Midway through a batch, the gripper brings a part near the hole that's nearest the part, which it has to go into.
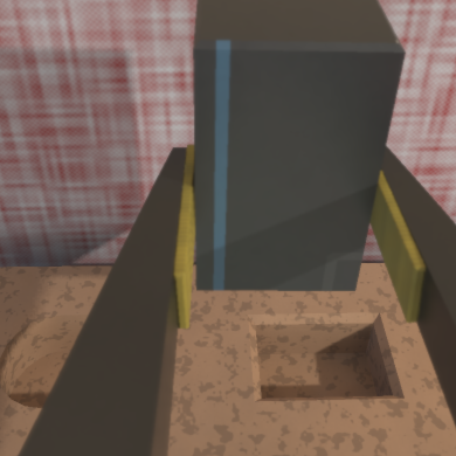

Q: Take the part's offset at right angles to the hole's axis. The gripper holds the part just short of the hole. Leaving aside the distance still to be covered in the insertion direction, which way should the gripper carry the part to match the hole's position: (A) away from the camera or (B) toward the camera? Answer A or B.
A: A
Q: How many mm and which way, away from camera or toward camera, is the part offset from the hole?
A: 7.4 mm toward the camera.
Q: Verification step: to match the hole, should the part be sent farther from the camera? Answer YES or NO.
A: YES
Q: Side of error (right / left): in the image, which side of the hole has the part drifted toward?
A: Left
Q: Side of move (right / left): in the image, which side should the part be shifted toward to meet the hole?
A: Right
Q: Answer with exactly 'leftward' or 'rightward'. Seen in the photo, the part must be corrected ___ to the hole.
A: rightward
